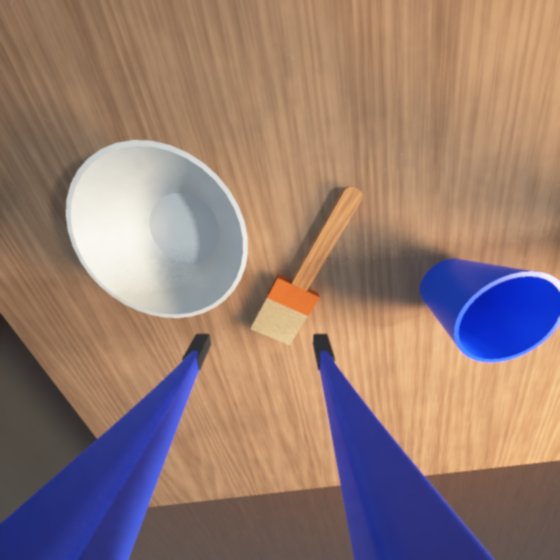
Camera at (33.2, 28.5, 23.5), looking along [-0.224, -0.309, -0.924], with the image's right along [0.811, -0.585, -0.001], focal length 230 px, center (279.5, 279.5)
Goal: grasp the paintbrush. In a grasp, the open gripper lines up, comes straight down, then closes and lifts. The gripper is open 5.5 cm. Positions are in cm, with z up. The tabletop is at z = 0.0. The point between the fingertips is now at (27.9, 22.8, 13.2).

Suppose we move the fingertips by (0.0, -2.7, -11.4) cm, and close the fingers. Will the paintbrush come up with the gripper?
No
